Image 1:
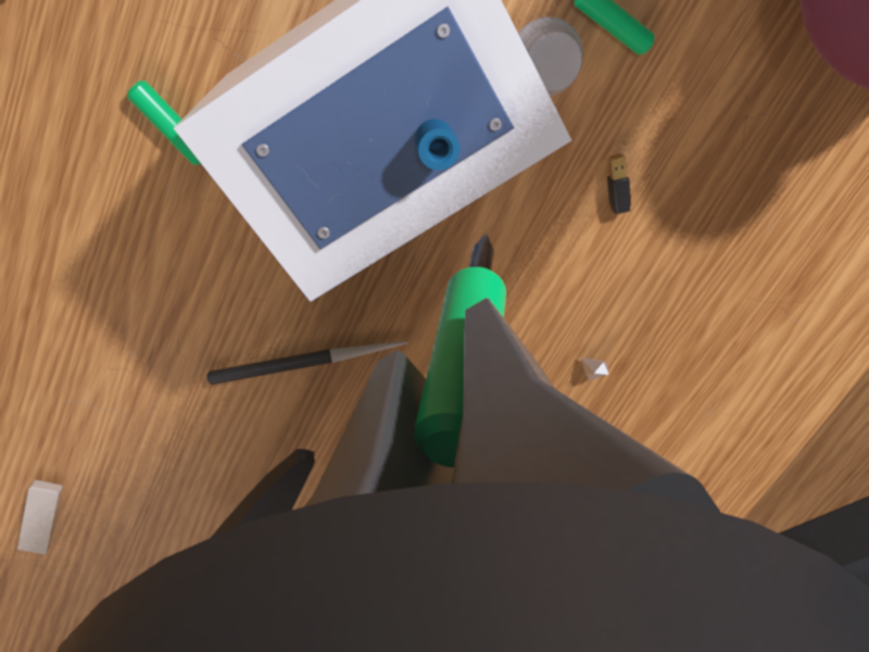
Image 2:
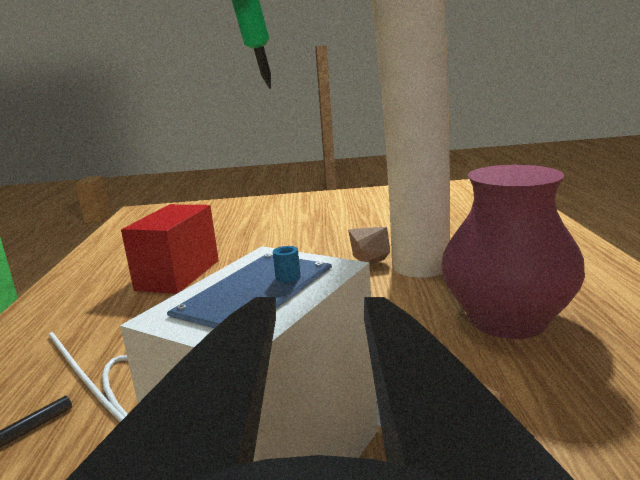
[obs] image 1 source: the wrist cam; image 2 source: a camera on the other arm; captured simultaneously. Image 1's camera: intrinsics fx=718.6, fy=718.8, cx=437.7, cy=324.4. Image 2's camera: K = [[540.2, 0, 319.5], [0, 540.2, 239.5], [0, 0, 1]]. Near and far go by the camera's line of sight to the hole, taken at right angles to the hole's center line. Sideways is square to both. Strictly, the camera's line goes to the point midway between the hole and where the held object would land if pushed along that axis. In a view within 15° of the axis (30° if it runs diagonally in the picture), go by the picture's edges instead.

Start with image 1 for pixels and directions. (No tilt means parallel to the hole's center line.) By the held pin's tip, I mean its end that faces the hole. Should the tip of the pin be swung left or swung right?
It should be swung left.
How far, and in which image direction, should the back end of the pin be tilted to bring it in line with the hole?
17° to the right
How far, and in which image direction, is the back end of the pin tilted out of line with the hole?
17° to the left
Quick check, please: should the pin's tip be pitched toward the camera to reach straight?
No
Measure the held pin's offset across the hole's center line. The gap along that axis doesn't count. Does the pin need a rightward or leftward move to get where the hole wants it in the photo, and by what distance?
Leftward, 1.3 mm
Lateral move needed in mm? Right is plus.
-1.3 mm
